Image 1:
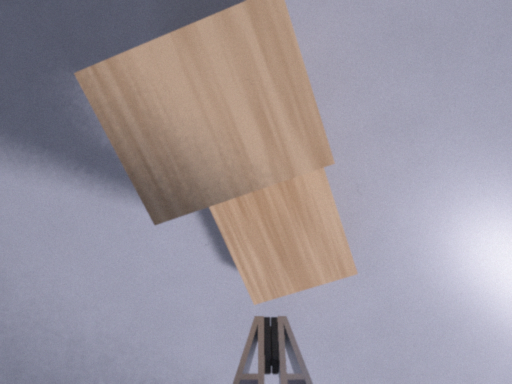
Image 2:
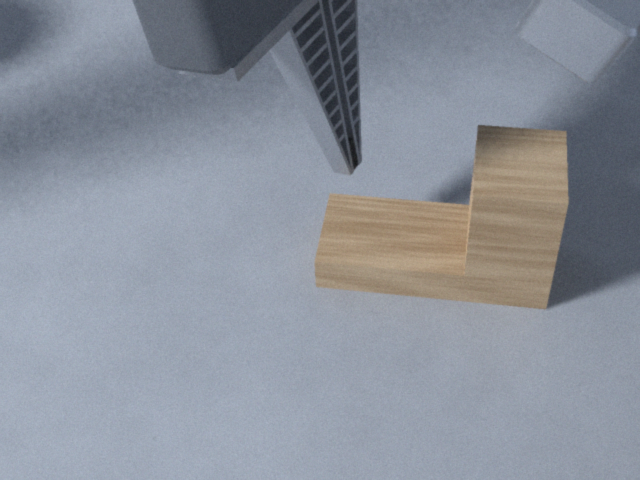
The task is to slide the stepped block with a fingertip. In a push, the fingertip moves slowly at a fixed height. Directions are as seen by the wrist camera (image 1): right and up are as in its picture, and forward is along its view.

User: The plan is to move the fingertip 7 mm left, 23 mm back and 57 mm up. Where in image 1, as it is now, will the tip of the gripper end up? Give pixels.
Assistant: [246, 134]

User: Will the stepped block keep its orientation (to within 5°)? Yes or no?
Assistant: Yes

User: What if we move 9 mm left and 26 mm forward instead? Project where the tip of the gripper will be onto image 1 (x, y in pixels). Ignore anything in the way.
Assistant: [243, 300]

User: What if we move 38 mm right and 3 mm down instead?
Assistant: [389, 334]

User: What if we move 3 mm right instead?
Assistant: [279, 324]

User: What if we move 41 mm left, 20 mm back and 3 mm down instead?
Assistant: [118, 364]

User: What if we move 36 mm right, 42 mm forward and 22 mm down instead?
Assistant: [349, 340]

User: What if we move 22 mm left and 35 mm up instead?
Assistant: [202, 214]

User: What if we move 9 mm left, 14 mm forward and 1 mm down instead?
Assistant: [244, 313]
